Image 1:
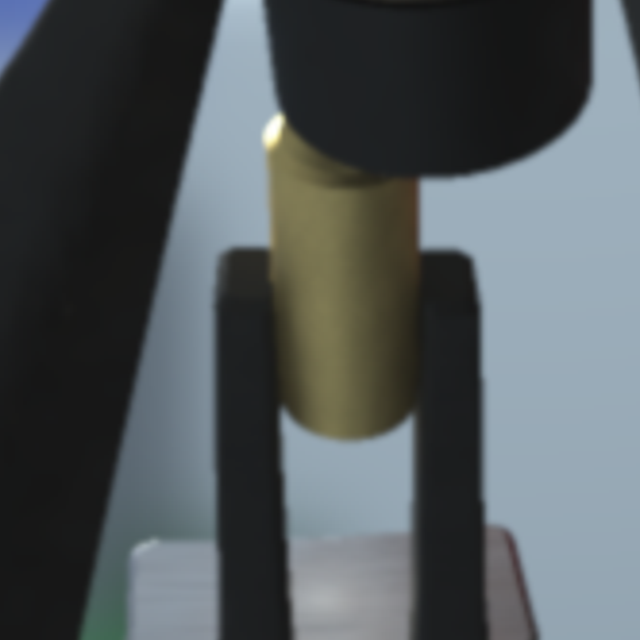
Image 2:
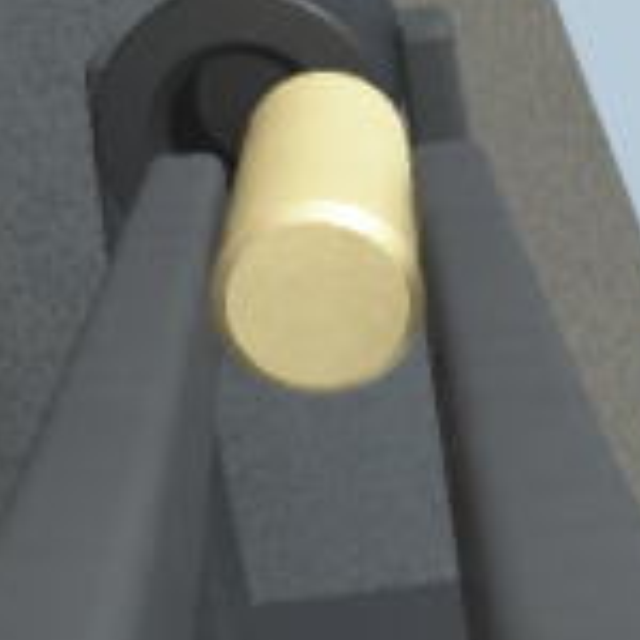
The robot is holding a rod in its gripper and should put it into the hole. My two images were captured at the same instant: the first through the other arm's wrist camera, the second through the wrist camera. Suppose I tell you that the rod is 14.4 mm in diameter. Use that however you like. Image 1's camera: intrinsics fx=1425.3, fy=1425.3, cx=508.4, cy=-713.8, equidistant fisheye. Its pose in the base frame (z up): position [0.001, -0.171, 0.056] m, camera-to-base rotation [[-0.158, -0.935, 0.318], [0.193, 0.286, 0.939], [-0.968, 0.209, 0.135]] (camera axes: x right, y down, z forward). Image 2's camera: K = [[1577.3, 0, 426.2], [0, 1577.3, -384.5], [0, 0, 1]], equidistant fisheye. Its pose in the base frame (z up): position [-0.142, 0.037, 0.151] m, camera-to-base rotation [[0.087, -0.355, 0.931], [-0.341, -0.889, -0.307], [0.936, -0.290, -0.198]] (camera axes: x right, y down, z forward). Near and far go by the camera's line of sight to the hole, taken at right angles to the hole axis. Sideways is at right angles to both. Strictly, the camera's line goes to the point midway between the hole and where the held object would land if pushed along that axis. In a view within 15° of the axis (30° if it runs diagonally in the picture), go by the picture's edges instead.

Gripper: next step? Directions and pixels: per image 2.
Tilt the rod's tail end 5° left, pivoting on its tip. Shift the rod 7.5 mm left and 4.3 mm farther from the camera. Then push it straight in.
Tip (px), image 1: (343, 133)
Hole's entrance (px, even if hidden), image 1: (433, 80)
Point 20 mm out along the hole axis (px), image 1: (444, 231)
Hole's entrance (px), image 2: (240, 133)
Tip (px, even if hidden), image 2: (325, 145)
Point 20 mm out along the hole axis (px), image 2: (205, 189)
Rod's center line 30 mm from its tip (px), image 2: (319, 260)
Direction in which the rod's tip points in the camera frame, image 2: [-0.05, 0.05, 1.00]
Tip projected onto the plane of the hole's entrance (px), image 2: (331, 130)
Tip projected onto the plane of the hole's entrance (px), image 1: (338, 85)
